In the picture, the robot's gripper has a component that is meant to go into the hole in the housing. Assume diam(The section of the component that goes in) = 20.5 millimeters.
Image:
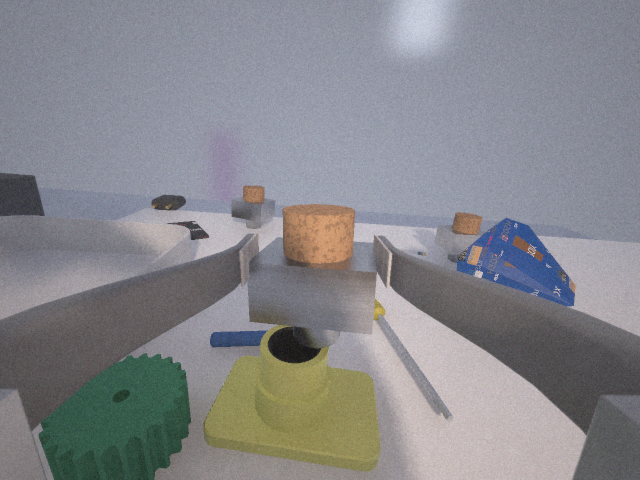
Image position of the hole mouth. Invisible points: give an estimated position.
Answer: (294, 343)
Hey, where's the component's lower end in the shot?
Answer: (316, 334)
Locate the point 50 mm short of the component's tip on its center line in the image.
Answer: (318, 221)
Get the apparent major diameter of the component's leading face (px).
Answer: 45 px
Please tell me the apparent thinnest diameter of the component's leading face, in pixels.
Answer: 26 px
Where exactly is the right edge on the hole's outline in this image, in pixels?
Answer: (319, 344)
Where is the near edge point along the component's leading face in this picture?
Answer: (316, 348)
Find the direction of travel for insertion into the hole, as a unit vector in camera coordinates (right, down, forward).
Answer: [-0.08, 0.94, 0.33]
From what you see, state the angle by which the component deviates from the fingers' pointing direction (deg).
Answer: 90°
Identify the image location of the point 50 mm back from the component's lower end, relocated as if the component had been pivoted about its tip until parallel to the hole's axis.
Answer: (327, 224)
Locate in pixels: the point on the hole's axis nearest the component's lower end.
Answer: (295, 338)
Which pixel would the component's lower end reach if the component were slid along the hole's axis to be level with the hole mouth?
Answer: (316, 338)
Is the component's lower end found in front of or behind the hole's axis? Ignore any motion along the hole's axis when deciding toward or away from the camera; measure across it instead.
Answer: Behind
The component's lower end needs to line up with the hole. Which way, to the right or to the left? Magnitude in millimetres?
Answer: Left, 9 mm
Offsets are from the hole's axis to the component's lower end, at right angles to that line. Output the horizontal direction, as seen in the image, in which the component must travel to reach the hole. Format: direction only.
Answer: left
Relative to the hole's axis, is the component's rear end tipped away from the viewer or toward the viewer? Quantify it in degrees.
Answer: Away, 4°
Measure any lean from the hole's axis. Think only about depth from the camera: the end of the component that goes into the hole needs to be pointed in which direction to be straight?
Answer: Away from the camera
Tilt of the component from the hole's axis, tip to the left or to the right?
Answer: Right
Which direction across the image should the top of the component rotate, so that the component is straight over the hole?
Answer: Right
